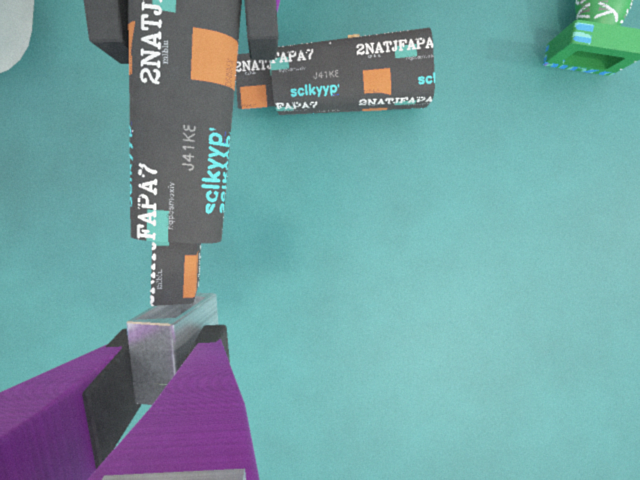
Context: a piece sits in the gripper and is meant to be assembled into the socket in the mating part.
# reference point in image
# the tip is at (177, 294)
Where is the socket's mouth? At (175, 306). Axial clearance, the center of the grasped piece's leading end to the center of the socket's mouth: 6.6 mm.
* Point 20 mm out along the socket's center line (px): (169, 239)
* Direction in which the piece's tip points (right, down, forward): [-0.09, 0.99, 0.14]
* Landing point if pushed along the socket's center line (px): (179, 317)
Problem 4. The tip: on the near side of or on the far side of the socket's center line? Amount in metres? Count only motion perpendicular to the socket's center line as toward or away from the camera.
Near side, 0.0105 m
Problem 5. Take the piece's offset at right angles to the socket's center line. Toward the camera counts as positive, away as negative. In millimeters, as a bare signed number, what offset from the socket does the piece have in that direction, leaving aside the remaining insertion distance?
10.5
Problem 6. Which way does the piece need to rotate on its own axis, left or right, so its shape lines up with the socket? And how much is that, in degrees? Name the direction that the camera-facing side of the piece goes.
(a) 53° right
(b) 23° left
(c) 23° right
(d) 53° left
b
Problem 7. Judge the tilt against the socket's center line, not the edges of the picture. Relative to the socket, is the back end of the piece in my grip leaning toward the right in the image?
Yes
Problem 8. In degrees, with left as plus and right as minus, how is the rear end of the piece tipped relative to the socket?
-7°
